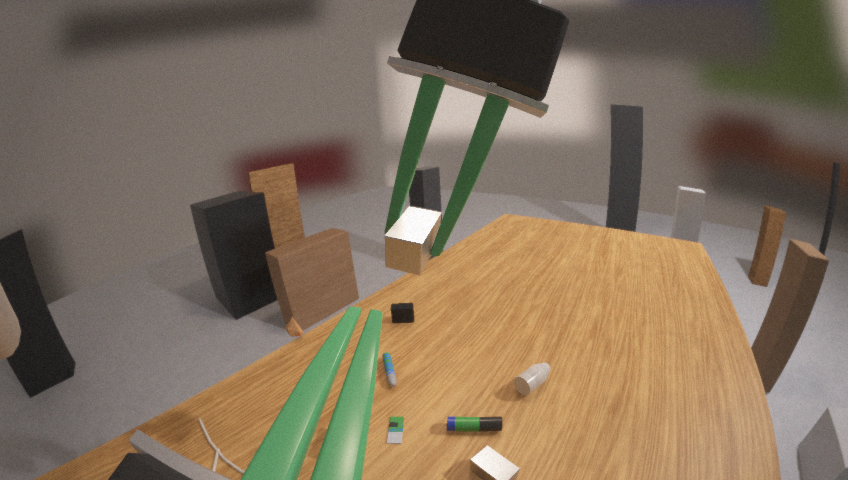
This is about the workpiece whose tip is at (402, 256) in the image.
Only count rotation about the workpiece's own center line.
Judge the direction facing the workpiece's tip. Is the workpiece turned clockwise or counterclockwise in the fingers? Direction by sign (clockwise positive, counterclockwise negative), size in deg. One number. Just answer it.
-12
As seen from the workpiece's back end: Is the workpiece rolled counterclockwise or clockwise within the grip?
clockwise
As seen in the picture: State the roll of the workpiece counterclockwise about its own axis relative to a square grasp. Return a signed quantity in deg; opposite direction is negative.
+12
